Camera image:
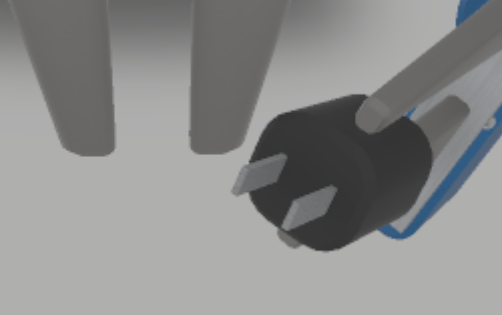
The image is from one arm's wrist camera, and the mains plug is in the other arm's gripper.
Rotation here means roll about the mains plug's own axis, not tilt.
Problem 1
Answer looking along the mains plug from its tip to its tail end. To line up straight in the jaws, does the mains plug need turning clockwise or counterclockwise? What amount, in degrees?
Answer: Clockwise, 9°
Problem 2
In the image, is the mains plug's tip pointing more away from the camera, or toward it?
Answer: Toward
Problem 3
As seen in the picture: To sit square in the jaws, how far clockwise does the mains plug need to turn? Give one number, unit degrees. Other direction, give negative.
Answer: 9
